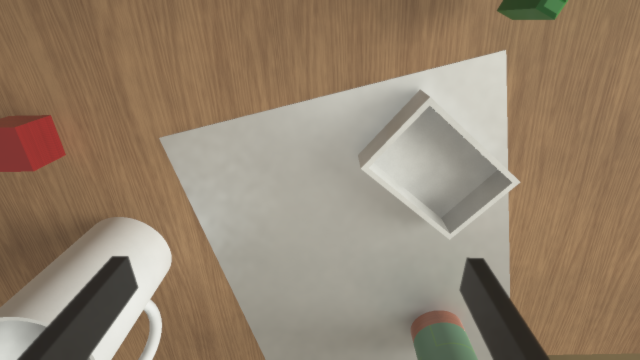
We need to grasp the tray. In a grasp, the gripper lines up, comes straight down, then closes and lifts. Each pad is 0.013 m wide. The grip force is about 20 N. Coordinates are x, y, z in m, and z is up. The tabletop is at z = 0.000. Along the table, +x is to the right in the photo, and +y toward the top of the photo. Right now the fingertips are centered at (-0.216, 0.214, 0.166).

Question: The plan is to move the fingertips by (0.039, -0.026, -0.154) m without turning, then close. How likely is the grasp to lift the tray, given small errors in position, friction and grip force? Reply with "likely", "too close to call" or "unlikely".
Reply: likely
